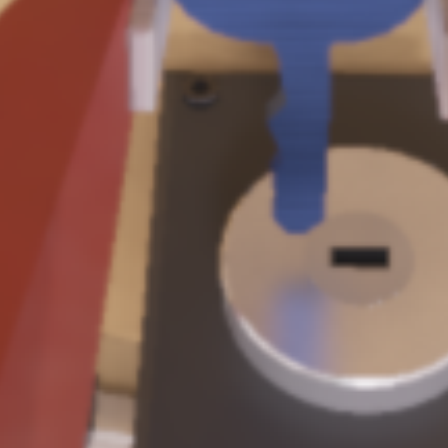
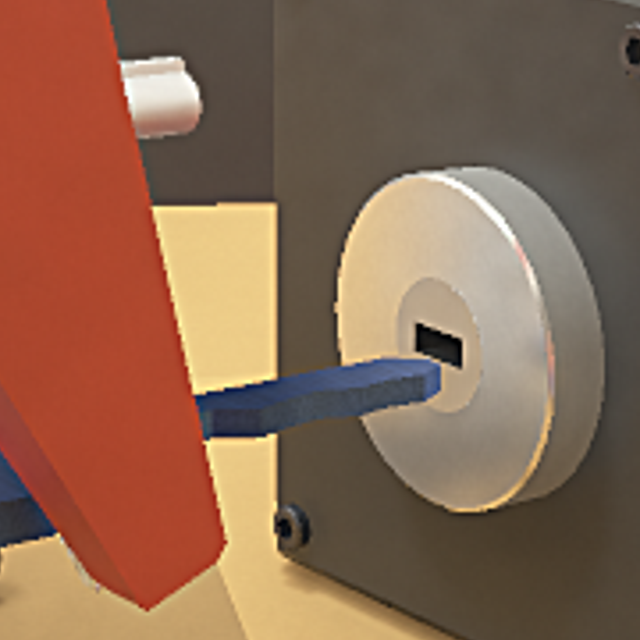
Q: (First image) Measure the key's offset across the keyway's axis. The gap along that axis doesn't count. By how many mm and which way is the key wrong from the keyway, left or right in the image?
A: 7.2 mm left

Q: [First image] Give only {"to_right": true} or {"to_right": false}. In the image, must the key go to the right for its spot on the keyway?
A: {"to_right": true}

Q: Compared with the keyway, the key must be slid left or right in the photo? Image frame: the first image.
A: Right
